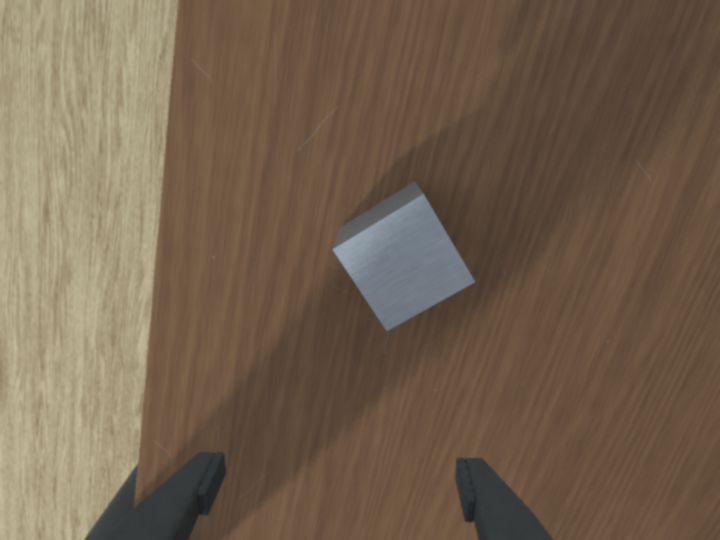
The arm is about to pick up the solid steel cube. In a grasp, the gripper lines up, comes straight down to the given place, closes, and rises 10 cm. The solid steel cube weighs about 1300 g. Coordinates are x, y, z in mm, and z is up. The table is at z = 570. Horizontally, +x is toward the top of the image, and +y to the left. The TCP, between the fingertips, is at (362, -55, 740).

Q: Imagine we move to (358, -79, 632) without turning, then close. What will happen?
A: The fingers miss it, and close on air.
